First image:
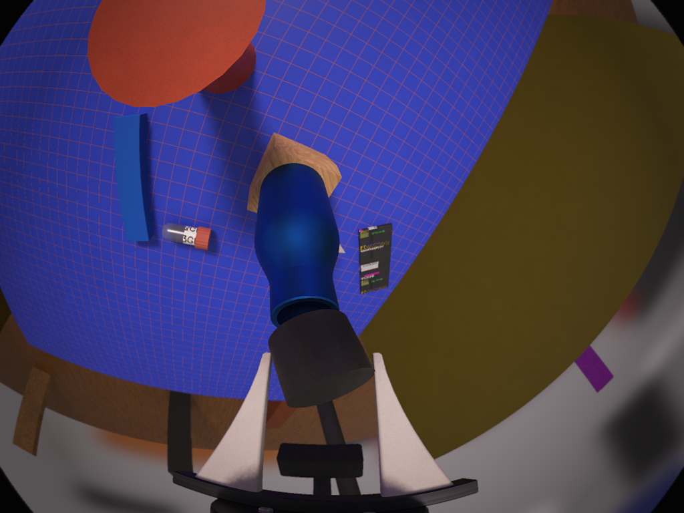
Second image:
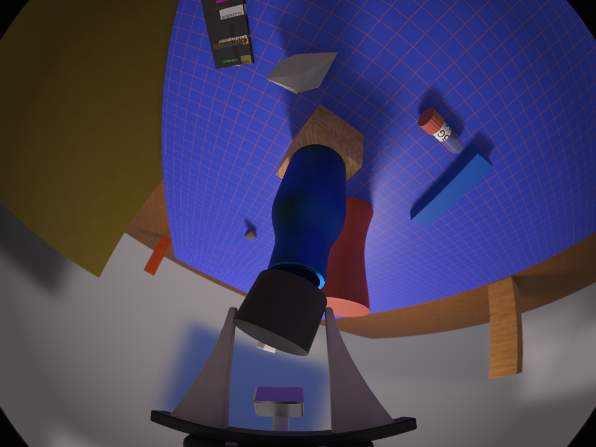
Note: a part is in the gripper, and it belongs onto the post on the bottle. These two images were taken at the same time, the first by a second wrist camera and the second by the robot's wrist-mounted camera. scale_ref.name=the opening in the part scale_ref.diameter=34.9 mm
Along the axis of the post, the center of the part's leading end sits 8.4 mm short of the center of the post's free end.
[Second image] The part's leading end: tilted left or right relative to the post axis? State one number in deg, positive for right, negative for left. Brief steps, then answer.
Leading end at (291, 291)
20 mm back along its center line: (276, 324)
If it were straight, that would be at (284, 326)
The difference has a component of 8.4 px left
At about 2.05 px/mm, that's 8.4 / 2.05 = 4.1 mm
Its tail end leans asin(4.1 / 20) = 12° that way, so its leading end points right
Answer: 12
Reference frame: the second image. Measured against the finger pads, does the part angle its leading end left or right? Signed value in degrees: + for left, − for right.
-22
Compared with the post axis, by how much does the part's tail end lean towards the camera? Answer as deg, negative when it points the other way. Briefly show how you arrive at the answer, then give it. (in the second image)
If it were straight, the part would be seen about 64° from end-on
It's seen about 66° from end-on
Its tail end leans 66 - 64 = 2° away from the camera, so its leading end points towards the camera
Answer: -2
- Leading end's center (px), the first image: (309, 334)
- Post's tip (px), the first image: (305, 317)
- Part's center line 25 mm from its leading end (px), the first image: (328, 382)
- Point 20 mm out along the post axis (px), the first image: (310, 356)
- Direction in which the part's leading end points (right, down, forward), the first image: [-0.39, -0.66, 0.65]
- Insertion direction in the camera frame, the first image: [-0.19, -0.70, 0.69]
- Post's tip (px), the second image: (295, 280)
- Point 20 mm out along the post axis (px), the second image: (288, 312)
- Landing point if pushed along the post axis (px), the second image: (294, 278)
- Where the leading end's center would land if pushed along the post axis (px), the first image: (306, 319)
